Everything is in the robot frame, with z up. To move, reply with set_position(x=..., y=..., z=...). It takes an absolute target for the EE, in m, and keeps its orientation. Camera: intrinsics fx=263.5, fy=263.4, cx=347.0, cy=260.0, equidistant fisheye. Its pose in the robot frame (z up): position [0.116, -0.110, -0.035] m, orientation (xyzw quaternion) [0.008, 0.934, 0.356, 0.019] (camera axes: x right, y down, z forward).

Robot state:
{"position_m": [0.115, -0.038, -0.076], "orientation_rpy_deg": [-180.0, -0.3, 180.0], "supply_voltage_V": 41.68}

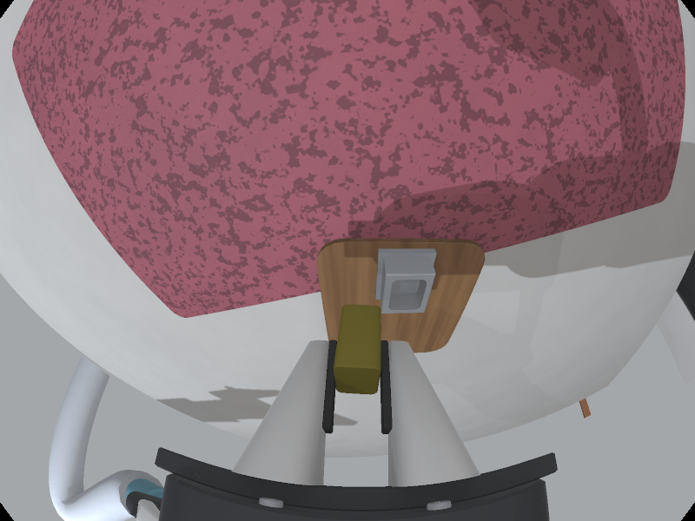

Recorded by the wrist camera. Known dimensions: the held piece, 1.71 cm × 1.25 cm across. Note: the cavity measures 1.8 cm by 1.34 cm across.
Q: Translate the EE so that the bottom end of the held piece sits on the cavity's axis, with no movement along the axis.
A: set_position(x=0.097, y=-0.034, z=-0.076)
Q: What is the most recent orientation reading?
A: [-180.0, -0.3, 180.0]
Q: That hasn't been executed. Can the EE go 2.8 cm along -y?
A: set_position(x=0.115, y=-0.066, z=-0.076)
